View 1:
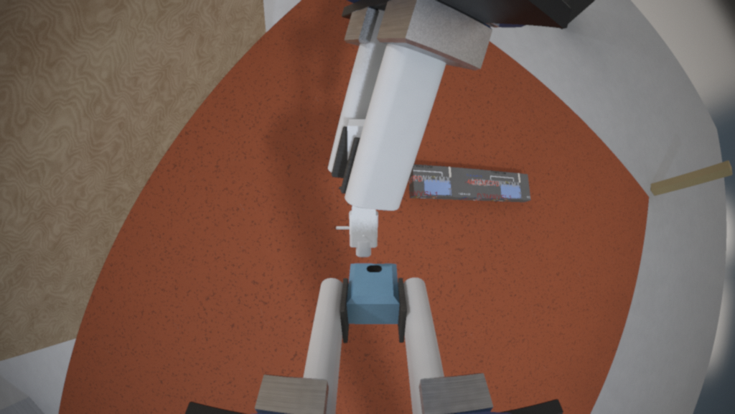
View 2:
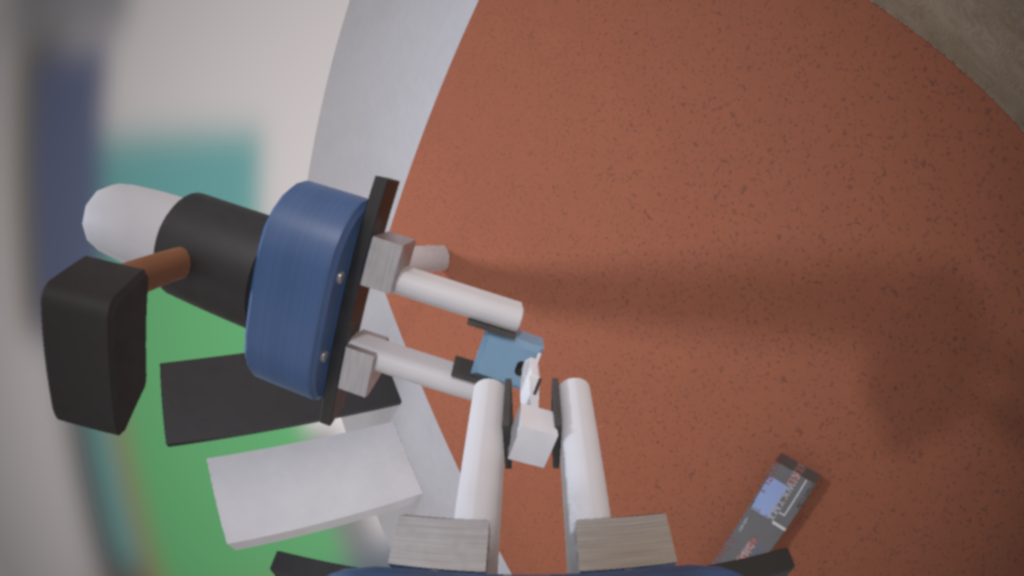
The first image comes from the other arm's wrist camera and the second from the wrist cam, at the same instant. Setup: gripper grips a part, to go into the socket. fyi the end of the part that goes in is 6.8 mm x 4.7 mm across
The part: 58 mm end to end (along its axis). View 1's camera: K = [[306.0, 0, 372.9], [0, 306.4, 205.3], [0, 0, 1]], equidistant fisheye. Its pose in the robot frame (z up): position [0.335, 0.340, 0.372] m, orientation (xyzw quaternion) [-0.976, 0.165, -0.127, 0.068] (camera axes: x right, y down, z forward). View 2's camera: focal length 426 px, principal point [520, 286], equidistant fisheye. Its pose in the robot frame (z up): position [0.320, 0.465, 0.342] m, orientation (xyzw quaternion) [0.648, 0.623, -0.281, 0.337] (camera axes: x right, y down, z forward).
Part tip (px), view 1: [363, 253]
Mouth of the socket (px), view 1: [374, 268]
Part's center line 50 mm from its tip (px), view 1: [364, 144]
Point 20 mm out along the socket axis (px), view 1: [374, 232]
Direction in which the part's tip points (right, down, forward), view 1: [-0.02, 0.88, 0.48]
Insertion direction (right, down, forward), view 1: [0.01, 0.87, 0.49]
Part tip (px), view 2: [528, 366]
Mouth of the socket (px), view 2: [521, 368]
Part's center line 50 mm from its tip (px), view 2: [532, 431]
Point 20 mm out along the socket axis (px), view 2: [521, 388]
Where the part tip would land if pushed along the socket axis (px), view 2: [528, 359]
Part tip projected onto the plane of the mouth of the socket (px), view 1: [363, 266]

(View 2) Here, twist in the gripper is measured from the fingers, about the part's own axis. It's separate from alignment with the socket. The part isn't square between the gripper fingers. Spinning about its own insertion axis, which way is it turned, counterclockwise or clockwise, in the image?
clockwise

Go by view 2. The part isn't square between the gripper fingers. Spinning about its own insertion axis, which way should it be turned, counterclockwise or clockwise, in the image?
counterclockwise

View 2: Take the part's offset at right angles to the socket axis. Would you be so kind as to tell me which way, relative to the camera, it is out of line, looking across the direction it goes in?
Toward the camera

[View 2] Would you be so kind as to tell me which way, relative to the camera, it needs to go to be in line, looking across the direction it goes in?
Away from the camera

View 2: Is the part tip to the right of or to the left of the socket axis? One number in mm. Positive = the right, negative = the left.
3

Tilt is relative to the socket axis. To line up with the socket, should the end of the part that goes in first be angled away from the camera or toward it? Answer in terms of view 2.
away

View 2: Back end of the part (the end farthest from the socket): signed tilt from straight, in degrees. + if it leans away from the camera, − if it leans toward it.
2°

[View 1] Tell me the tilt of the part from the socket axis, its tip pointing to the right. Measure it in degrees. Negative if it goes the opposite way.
-2

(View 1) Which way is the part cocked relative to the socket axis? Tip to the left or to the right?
Left

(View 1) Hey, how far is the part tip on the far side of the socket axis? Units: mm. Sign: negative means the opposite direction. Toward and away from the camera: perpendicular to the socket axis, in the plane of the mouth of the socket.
2
